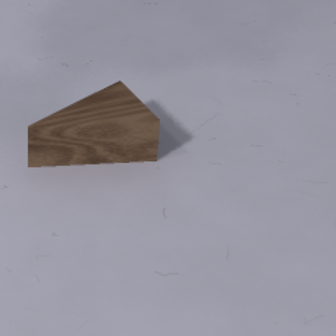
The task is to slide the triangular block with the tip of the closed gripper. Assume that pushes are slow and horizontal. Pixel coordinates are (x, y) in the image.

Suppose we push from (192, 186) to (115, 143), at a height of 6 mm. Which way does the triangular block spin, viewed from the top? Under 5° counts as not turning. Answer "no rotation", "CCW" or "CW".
CCW
